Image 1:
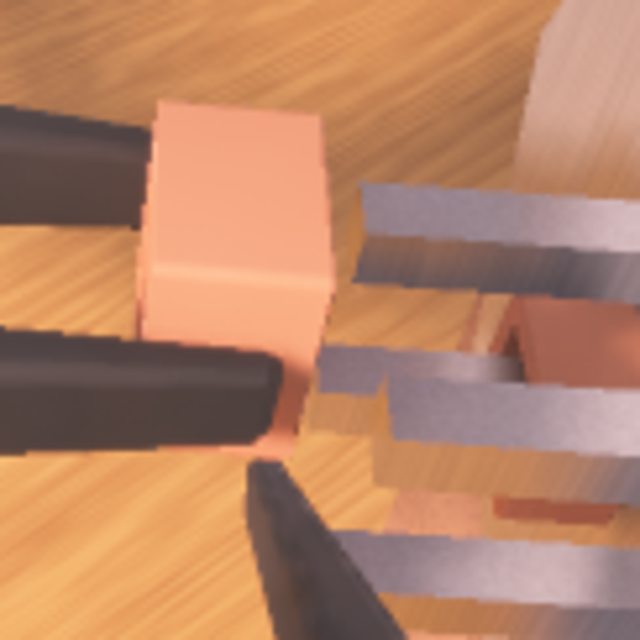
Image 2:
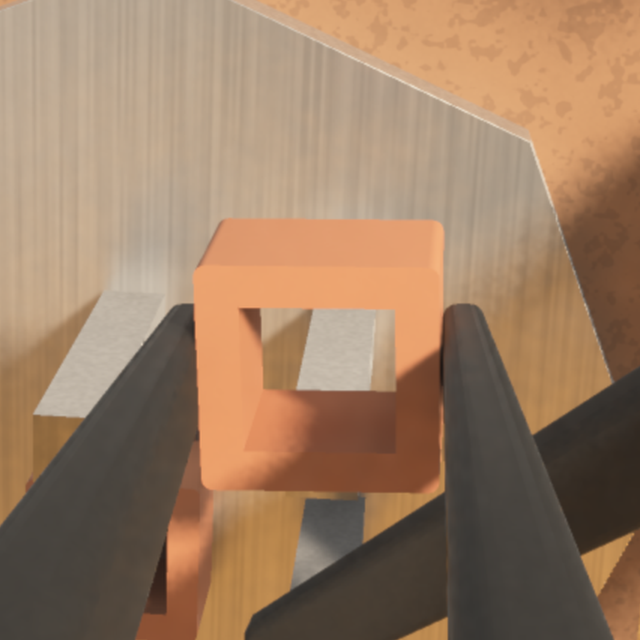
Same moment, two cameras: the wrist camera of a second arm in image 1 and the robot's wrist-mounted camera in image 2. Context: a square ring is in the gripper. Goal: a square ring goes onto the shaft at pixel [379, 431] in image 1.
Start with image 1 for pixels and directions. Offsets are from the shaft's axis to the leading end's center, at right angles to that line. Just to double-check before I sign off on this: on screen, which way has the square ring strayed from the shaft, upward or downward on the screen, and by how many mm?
Upward, 14.1 mm
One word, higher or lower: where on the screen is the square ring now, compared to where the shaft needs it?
higher
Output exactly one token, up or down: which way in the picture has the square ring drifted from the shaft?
up
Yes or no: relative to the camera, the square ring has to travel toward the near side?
No
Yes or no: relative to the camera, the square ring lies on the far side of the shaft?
No
